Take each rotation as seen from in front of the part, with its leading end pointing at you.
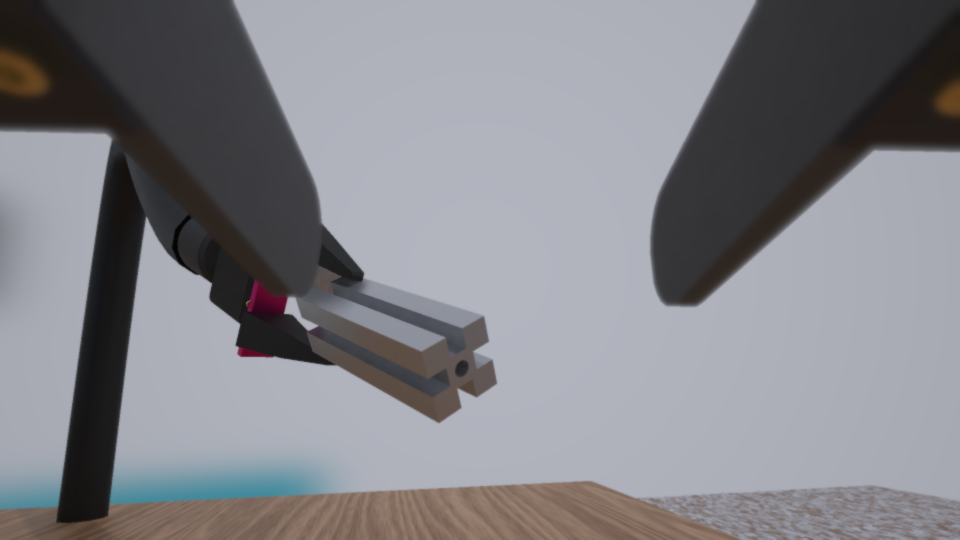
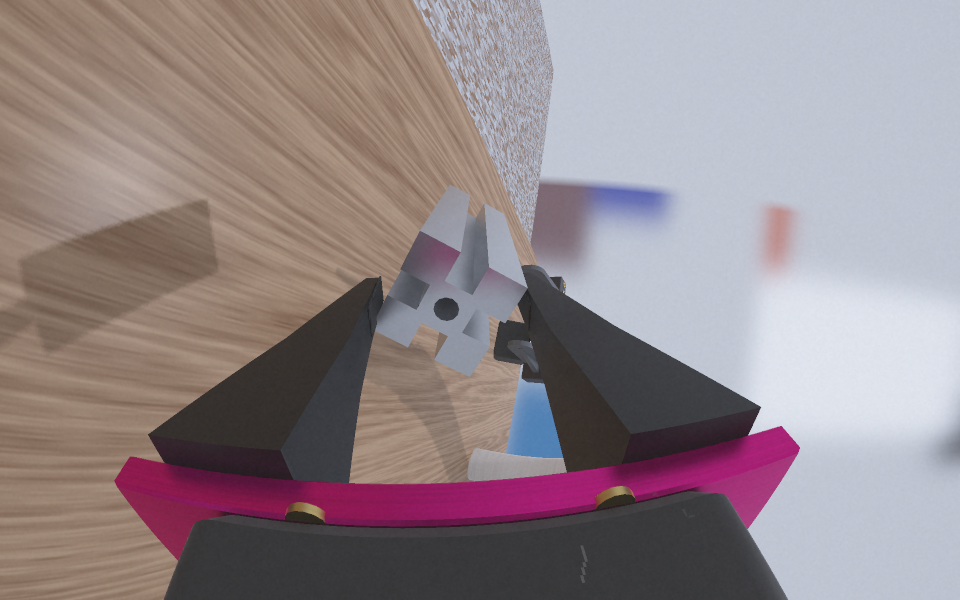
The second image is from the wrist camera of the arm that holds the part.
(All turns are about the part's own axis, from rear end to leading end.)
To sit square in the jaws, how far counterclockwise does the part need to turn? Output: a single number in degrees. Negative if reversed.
-29
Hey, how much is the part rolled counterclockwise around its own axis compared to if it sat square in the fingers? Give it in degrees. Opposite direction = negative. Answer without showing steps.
29
